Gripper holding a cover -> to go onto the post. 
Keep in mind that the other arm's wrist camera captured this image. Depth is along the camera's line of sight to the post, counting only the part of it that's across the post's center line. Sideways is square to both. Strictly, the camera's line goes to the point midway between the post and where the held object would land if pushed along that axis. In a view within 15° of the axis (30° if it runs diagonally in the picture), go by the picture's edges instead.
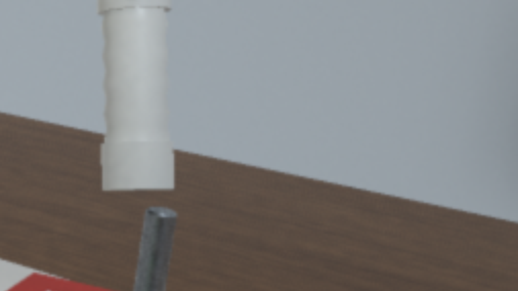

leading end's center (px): (138, 189)
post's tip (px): (161, 210)
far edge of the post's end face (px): (161, 207)
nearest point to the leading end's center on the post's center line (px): (164, 194)
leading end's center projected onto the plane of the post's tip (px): (135, 205)
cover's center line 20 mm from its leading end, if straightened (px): (151, 100)
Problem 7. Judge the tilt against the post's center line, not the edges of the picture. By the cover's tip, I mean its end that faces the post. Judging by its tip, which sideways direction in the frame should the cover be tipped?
Left
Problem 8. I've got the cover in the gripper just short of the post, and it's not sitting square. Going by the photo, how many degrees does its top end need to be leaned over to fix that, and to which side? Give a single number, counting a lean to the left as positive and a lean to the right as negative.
-9°
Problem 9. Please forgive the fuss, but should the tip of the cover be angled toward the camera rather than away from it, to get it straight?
No
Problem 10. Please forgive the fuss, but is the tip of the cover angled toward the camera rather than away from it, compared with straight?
Yes
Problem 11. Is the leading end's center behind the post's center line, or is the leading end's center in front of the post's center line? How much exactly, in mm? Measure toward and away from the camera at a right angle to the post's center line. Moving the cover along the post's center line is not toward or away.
0.9 mm behind
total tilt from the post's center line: 16 degrees
